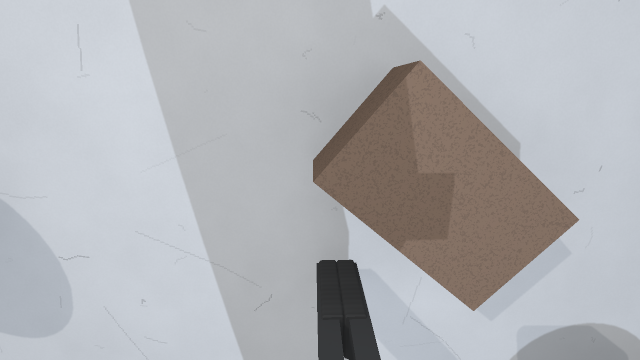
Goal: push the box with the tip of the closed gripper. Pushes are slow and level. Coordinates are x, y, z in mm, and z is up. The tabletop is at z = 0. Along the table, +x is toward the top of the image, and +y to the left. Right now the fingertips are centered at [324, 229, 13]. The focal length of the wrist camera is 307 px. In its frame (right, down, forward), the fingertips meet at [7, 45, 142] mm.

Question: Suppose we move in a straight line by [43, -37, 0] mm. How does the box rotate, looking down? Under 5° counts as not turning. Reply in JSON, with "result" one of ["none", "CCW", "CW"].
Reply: {"result": "none"}

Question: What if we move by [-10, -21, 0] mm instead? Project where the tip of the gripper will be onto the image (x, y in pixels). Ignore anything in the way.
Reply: [379, 295]
